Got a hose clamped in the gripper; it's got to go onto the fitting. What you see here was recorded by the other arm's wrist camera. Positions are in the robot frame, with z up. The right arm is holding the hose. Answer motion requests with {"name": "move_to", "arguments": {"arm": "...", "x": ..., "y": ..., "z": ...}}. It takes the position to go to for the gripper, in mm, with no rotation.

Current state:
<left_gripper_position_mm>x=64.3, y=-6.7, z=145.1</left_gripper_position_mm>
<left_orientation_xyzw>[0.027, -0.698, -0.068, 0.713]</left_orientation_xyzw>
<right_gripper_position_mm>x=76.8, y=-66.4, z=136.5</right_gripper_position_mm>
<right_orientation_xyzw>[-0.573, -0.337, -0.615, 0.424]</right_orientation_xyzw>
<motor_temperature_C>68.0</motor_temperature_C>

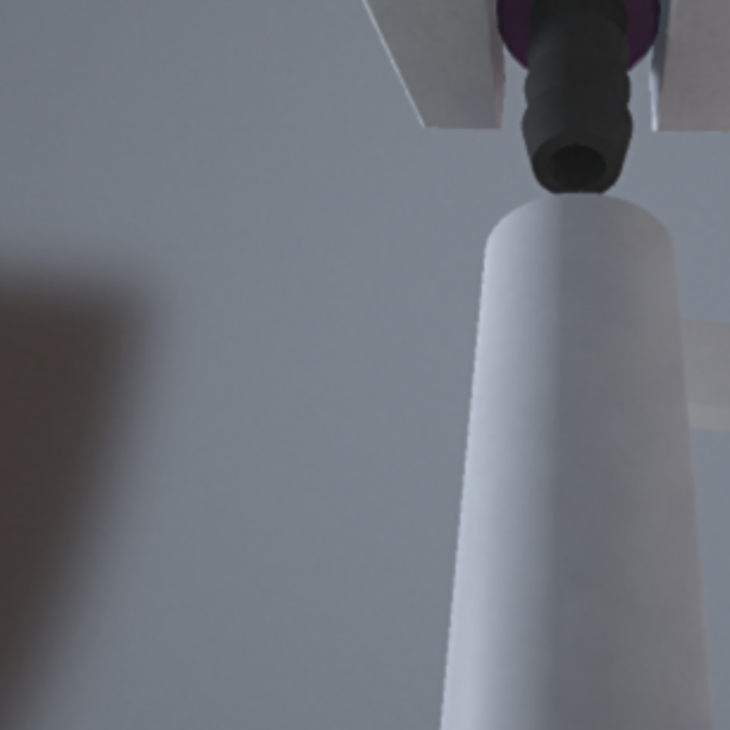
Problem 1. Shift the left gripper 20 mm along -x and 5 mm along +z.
{"name": "move_to", "arguments": {"arm": "left", "x": 44.3, "y": -6.7, "z": 150.1}}
